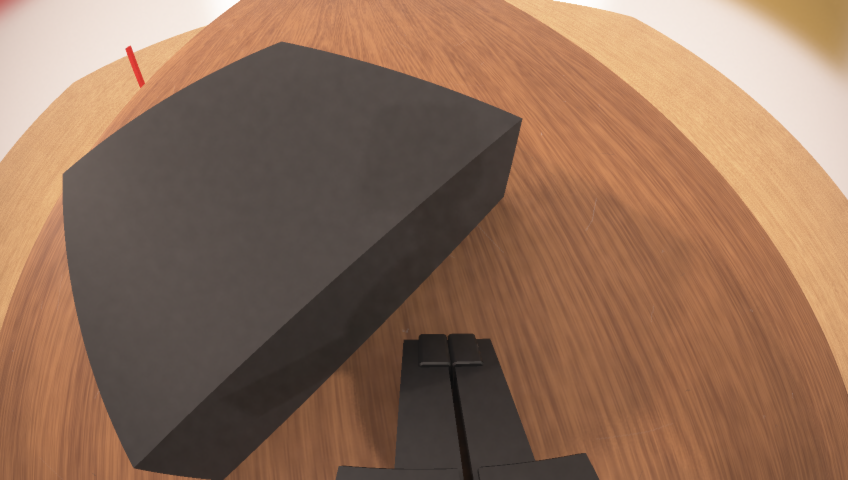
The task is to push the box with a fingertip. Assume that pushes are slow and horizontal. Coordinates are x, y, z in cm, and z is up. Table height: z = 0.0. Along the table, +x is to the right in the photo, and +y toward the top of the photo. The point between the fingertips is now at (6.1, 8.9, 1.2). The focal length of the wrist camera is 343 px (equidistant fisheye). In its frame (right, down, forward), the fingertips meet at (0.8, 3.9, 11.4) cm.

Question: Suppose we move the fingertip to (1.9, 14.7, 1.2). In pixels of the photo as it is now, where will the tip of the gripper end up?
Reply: (346, 226)

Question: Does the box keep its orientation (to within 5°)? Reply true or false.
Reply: false

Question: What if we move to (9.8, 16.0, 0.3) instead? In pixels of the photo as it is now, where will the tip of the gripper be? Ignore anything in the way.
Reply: (513, 219)

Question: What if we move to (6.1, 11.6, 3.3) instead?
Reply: (448, 256)

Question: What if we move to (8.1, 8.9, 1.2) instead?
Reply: (503, 351)

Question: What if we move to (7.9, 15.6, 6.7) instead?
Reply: (501, 109)

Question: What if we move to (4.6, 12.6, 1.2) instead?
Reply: (405, 266)

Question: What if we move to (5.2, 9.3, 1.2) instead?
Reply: (420, 344)
